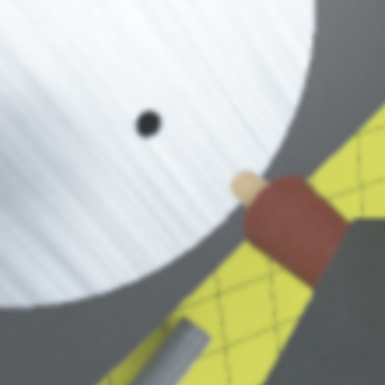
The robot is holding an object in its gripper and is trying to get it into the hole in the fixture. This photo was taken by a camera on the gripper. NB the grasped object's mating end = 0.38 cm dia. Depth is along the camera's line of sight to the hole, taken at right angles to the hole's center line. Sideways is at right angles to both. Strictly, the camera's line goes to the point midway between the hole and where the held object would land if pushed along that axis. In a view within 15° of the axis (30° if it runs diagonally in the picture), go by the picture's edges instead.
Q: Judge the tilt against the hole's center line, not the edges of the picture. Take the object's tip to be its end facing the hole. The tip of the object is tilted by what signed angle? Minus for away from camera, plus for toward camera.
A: +9°
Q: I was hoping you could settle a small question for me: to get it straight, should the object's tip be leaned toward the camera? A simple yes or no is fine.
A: No
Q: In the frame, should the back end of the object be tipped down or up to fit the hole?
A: up
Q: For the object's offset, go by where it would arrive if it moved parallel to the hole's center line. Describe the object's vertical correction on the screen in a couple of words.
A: Move it up
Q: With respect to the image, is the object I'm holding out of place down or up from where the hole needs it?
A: down
